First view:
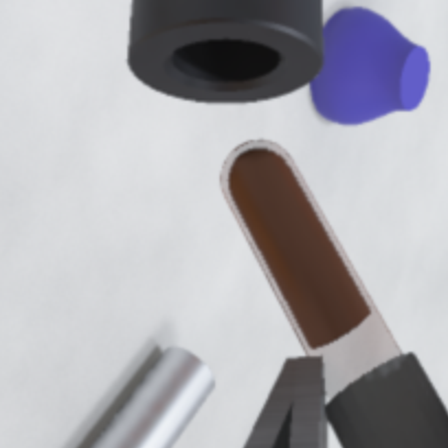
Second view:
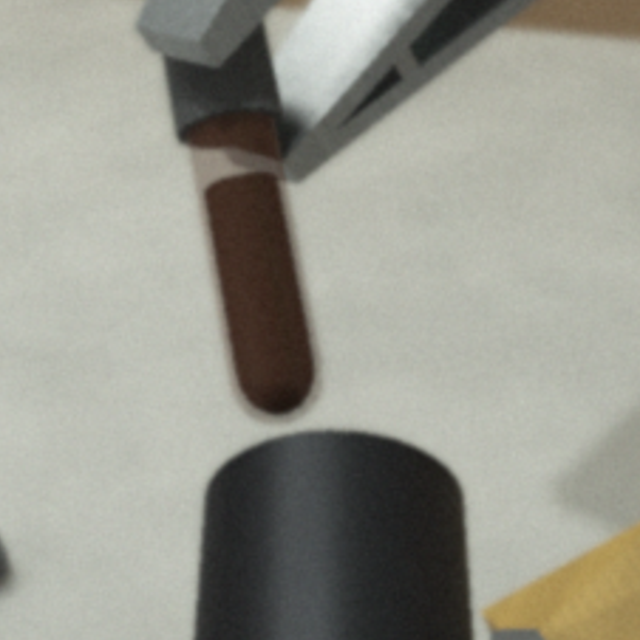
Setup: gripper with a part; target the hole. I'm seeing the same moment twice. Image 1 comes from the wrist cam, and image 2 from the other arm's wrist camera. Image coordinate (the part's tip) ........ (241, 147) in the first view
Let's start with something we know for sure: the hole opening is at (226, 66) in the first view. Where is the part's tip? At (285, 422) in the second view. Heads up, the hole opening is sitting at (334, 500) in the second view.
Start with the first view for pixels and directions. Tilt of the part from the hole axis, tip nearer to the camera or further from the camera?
further

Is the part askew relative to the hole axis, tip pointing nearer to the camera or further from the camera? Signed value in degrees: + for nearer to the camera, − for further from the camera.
-3.2

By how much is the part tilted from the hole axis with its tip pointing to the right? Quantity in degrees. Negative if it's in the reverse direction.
-27.3

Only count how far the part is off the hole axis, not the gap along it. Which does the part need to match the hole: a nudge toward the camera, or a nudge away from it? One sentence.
It needs a nudge toward the camera.

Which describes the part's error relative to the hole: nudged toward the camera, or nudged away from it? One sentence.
It's nudged away from the camera.
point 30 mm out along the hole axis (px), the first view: (218, 350)
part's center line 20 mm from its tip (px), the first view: (330, 309)
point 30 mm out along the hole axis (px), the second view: (335, 228)
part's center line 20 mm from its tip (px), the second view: (245, 208)
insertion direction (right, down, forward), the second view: [-0.01, 0.67, -0.74]
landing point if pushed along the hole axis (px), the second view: (282, 502)
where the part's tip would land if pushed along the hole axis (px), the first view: (242, 81)

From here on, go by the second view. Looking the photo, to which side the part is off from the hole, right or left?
Left

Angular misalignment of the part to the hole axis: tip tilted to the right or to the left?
right
